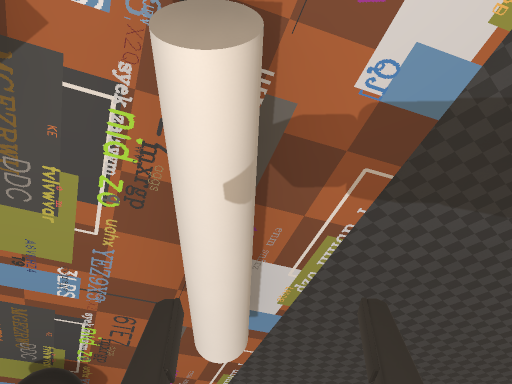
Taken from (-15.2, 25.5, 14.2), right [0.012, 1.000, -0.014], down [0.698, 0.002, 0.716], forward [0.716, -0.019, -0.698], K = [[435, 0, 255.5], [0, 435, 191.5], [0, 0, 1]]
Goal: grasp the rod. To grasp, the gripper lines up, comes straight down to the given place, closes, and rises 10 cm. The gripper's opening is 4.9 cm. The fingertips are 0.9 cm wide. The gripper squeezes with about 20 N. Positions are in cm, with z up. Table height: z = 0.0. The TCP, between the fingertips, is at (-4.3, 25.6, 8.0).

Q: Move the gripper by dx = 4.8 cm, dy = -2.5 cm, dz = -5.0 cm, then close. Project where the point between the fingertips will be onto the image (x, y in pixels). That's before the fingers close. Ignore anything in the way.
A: (211, 259)

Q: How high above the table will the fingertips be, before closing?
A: 3.0 cm

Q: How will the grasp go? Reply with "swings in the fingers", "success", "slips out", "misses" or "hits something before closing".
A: slips out
